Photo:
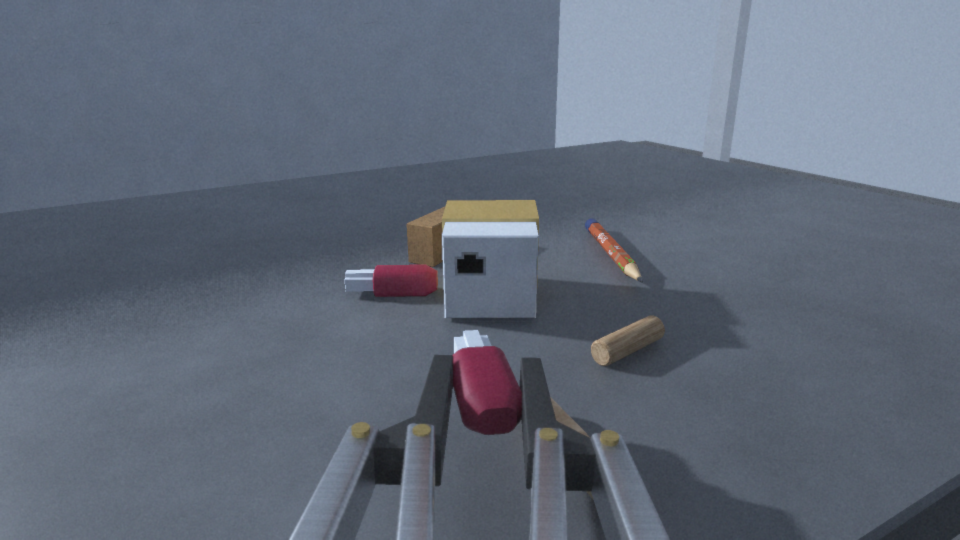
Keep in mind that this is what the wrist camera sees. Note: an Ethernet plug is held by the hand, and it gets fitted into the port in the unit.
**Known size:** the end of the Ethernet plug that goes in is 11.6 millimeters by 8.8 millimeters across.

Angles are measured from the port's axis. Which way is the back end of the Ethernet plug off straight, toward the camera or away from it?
Toward the camera, by 1.6°.

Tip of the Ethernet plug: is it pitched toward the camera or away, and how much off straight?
Away, 1.6°

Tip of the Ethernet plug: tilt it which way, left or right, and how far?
11.2° to the right

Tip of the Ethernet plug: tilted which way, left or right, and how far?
11.2° to the left

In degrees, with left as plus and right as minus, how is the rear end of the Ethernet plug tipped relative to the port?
-11.2°

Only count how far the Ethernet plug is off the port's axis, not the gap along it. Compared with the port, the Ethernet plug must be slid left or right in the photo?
Left

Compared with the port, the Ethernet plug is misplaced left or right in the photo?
Right
